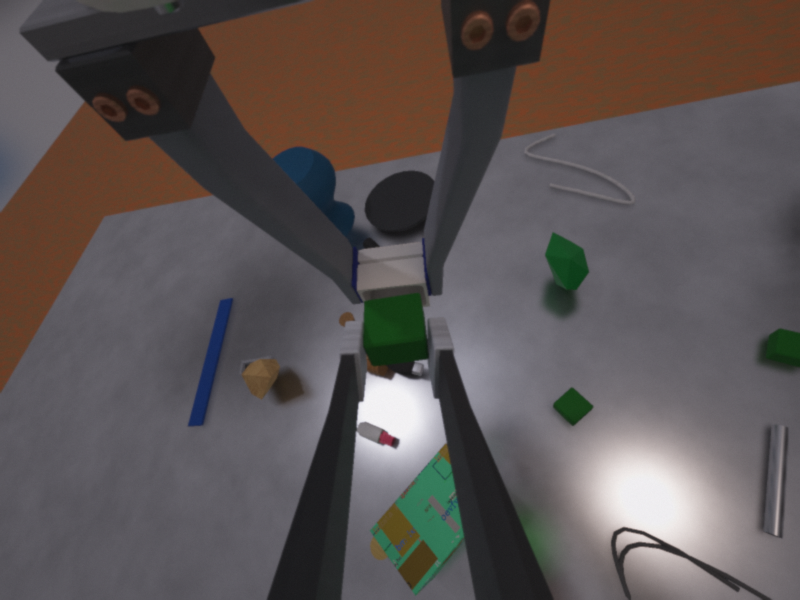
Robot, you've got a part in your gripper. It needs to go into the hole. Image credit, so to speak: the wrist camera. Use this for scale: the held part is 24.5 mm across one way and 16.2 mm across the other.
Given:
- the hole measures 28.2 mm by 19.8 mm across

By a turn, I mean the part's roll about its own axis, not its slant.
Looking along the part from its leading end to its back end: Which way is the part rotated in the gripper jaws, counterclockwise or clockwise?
clockwise

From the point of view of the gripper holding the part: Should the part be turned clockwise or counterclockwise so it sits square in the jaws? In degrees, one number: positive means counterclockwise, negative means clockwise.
-9
